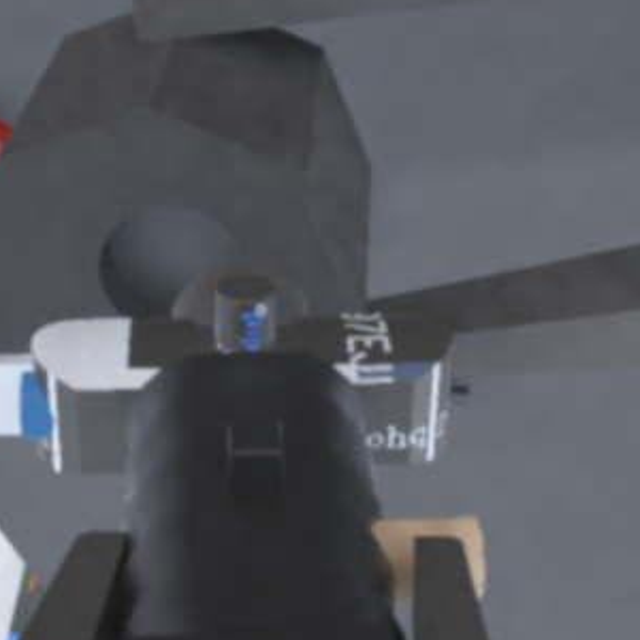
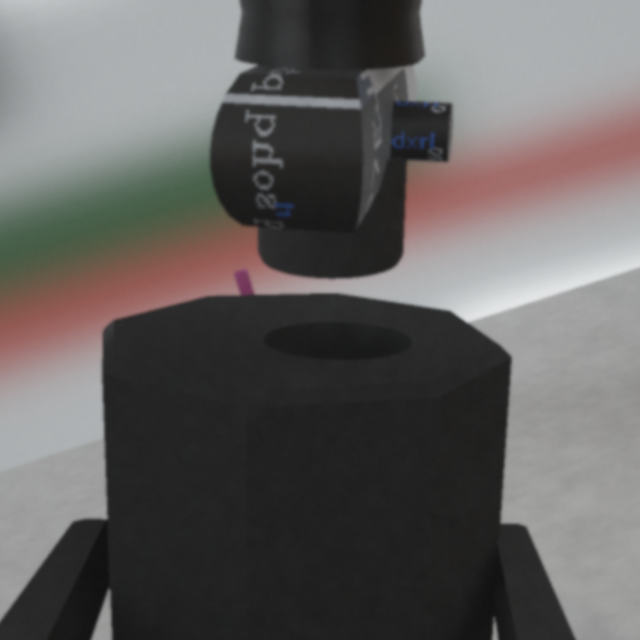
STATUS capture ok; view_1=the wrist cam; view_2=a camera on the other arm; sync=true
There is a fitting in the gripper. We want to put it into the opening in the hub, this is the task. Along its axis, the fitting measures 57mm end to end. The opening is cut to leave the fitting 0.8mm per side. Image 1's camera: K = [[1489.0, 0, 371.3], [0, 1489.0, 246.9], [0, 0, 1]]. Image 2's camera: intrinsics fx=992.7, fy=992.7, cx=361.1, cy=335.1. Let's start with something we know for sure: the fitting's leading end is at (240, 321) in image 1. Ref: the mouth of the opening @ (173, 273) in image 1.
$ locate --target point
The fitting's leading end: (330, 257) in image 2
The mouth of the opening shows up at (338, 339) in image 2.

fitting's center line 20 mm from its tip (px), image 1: (249, 461)
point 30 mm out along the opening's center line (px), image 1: (117, 476)
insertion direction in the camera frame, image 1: [0.01, -0.47, 0.88]
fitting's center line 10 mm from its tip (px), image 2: (332, 132)
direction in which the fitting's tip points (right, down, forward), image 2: [-0.02, 0.93, 0.36]
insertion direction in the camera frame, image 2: [-0.03, 0.97, 0.25]
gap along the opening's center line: 8.6 mm
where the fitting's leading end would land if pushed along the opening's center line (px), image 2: (328, 360)
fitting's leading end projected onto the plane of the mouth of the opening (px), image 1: (249, 272)
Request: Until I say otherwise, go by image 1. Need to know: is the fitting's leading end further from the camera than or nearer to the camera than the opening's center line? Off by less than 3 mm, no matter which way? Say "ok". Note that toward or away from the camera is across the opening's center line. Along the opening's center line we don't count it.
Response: ok
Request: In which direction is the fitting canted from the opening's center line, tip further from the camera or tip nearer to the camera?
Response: further
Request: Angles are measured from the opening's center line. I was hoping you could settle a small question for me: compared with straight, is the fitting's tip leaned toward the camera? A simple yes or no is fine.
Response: No
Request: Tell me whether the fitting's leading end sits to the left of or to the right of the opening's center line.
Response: right
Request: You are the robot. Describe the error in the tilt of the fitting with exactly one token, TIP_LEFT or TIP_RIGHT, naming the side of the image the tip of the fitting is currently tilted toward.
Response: TIP_LEFT
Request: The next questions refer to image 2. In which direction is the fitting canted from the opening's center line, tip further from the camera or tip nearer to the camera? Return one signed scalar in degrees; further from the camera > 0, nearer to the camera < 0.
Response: 7.1
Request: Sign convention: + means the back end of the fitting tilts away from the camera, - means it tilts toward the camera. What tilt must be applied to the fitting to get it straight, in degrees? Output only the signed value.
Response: +7.1
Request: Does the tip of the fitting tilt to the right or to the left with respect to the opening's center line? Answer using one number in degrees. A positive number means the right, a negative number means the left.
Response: 0.5
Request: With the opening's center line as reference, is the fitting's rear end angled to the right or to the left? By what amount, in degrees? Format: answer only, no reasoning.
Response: 0.5° left
